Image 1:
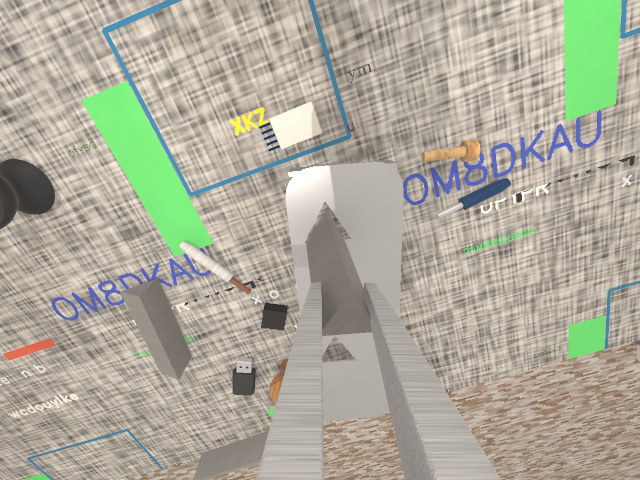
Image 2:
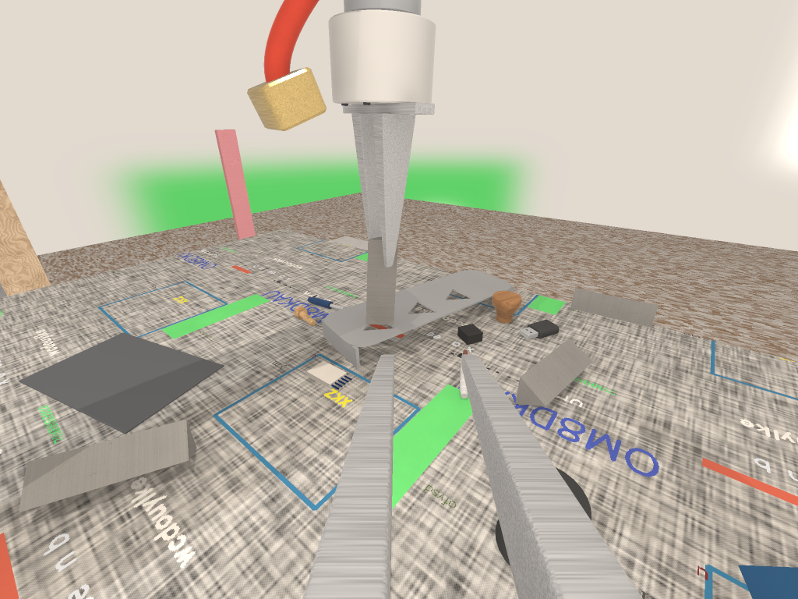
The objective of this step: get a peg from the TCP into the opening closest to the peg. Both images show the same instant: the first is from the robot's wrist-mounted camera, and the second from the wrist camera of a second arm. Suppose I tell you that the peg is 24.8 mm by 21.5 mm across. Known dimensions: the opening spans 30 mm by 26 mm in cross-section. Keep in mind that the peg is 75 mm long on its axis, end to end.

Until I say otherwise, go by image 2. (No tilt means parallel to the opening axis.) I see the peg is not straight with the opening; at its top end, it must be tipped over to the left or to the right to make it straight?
It must be tipped to the left.

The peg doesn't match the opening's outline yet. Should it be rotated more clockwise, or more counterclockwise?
It should be rotated more counterclockwise.

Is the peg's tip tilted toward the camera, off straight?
Yes.

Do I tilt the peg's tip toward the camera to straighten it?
No.

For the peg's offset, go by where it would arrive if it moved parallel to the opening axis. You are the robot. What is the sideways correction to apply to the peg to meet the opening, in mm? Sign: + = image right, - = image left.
-2 mm

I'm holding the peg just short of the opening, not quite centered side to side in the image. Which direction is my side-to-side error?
Rightward.
